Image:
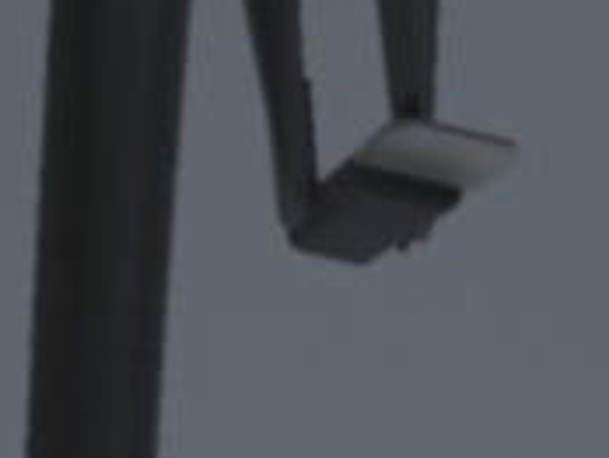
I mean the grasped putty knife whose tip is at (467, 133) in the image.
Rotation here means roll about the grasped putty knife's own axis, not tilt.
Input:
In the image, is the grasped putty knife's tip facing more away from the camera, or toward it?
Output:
toward
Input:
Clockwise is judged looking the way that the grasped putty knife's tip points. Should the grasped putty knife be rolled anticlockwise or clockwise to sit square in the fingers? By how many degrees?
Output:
7 deg clockwise
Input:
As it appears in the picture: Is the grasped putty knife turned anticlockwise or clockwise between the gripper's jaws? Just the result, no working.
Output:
clockwise
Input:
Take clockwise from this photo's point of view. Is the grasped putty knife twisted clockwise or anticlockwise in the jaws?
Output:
clockwise
